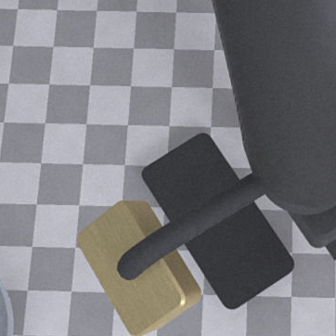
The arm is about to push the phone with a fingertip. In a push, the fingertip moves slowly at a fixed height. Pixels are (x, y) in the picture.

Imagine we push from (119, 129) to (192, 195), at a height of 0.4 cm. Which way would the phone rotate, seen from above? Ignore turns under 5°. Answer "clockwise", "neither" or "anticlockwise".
neither
